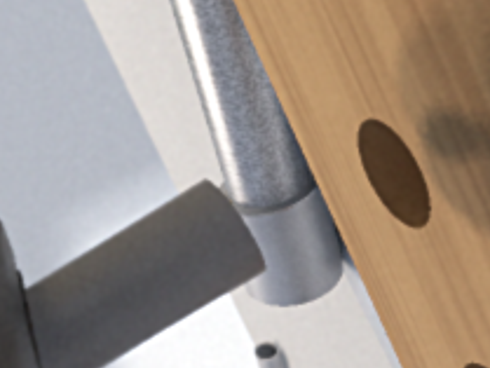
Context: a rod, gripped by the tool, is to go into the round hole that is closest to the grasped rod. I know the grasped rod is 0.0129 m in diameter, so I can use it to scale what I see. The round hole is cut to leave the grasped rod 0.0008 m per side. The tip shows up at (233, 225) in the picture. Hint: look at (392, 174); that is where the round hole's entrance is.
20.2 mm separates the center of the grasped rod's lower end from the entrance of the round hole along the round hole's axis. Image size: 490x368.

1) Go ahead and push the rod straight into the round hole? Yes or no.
No. Swing the rod's rear end 7° up in the image, pivoting on its tip. Move the rod 2.3 mm down in the image and 4.9 mm away from the camera. Then push it straight in.
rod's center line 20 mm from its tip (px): (85, 315)
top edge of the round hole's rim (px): (364, 120)
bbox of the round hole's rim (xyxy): [357, 118, 430, 228]
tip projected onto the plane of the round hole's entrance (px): (399, 149)
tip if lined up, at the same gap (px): (234, 246)
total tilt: 7°
